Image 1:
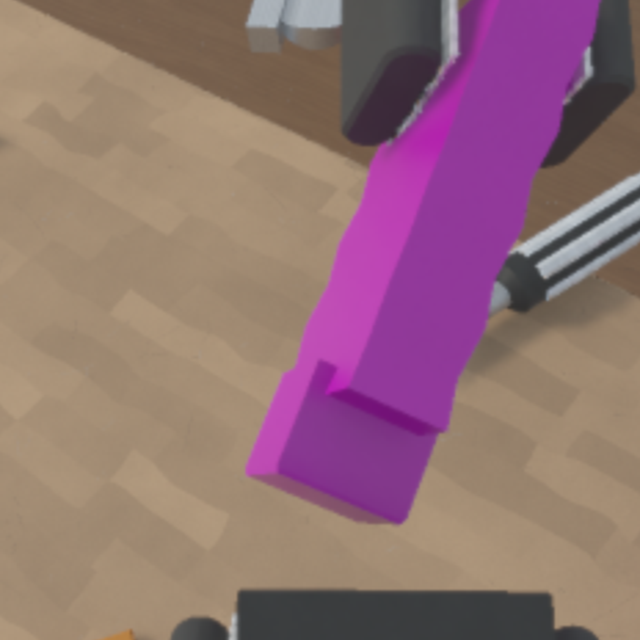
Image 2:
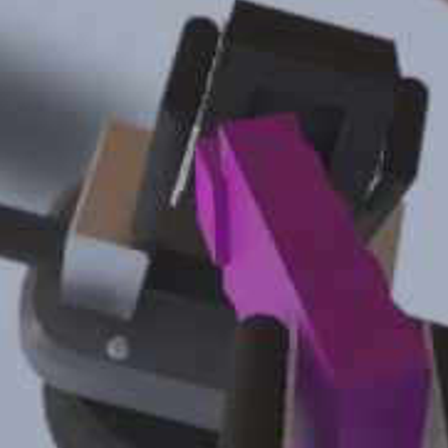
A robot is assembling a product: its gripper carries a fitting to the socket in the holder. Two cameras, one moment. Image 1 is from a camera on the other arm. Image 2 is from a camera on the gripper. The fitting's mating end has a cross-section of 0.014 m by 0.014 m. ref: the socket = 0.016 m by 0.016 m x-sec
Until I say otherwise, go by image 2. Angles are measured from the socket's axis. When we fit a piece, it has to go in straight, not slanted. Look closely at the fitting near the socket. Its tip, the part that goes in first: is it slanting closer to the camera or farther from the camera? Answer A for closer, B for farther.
A
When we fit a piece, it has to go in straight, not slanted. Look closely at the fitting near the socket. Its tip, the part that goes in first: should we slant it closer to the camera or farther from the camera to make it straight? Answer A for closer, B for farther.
B
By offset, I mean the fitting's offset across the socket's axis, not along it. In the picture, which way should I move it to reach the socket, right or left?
right
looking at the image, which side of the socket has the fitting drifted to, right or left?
left
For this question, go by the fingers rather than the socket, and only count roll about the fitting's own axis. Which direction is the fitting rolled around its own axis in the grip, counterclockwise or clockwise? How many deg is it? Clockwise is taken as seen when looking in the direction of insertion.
counterclockwise, 2°
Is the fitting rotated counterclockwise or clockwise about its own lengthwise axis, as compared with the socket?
counterclockwise
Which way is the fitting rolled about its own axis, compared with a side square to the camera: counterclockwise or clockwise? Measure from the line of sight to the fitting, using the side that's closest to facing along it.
clockwise
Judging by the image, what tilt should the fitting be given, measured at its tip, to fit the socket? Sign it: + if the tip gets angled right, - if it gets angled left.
20°
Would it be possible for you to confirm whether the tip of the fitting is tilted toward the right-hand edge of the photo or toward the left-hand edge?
It is tilted toward the left-hand edge.
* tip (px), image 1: (319, 499)
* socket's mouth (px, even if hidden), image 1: (382, 606)
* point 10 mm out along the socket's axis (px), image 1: (381, 508)
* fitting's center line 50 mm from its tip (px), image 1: (484, 74)
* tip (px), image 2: (242, 170)
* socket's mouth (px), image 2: (289, 144)
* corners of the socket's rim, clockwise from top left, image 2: (252, 84), (353, 112), (324, 202), (226, 176)
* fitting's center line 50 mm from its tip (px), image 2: (358, 424)
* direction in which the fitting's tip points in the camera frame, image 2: [-0.28, -0.51, 0.82]
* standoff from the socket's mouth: 10.6 mm
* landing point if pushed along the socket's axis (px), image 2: (247, 142)
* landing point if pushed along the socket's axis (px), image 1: (319, 604)
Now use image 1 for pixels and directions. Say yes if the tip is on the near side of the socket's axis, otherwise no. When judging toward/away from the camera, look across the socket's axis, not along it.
yes
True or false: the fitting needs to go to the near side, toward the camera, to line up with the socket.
False
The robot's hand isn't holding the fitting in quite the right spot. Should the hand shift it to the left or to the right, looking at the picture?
It should shift it to the right.
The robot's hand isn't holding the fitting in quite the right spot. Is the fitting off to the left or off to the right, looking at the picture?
It's off to the left.
